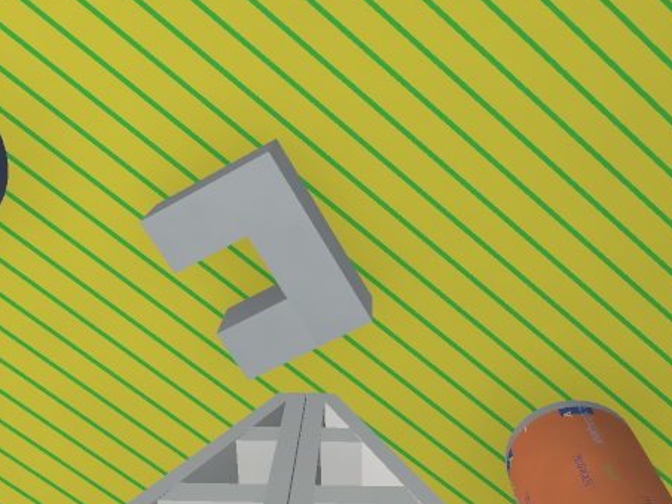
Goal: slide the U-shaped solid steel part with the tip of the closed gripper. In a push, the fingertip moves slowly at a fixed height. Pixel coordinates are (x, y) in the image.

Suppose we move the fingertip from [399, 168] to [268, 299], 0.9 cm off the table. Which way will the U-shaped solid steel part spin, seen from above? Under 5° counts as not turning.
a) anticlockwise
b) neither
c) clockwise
c
